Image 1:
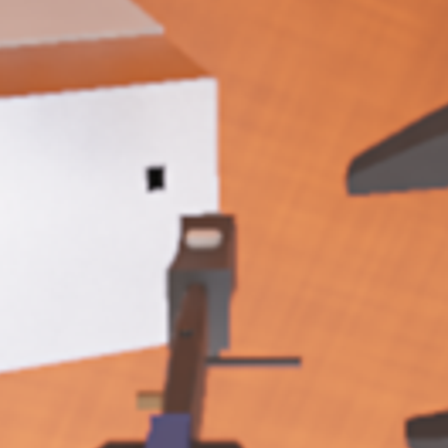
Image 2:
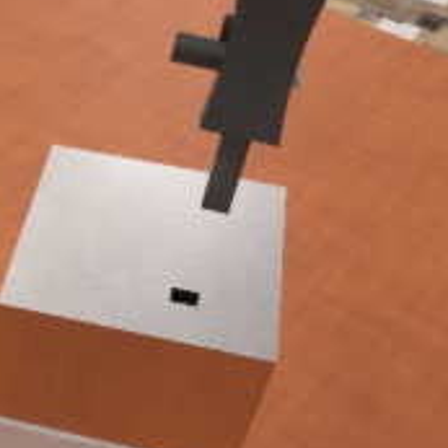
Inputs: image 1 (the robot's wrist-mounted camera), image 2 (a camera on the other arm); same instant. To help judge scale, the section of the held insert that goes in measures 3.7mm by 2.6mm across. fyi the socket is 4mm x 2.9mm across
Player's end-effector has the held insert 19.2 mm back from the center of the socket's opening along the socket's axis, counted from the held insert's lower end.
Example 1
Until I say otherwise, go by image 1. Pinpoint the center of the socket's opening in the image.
(155, 178)

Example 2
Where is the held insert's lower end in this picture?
(212, 222)

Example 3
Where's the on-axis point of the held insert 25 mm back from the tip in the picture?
(200, 297)

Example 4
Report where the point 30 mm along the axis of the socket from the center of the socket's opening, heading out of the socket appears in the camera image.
(221, 259)

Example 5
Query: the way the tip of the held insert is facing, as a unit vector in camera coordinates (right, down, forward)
[0.00, -0.33, 0.95]

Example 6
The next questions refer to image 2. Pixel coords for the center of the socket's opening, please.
(184, 297)

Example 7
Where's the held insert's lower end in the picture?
(214, 208)

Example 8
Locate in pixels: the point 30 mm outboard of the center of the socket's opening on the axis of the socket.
(231, 129)

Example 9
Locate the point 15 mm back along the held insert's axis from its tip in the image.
(248, 96)

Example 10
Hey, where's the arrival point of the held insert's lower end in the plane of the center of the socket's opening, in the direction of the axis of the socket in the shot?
(185, 308)

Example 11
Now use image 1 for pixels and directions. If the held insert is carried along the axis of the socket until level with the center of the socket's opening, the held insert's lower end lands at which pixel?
(171, 174)

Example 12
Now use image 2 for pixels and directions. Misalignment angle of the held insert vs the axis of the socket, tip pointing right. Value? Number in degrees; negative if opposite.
-1

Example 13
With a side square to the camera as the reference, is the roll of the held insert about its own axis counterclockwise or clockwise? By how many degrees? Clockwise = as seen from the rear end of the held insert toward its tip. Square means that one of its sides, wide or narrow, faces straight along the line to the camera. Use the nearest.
Can't tell exactly from this view: probably between 10° clockwise and 25° counterclockwise. A closer look or another angle would help.

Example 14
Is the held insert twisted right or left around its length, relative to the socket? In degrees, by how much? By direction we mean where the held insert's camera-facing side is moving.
Hard to tell from this view: probably between 25° left and 7° right. I'd look again from closer, or from another side.

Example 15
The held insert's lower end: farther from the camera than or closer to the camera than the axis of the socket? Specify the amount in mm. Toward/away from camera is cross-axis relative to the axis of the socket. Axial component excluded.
2.3 mm closer

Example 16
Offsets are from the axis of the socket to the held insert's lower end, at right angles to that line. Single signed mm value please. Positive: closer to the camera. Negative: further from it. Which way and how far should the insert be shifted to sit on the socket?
-2.3

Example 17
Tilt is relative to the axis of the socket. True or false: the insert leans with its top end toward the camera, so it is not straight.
False

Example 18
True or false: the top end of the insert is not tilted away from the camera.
False
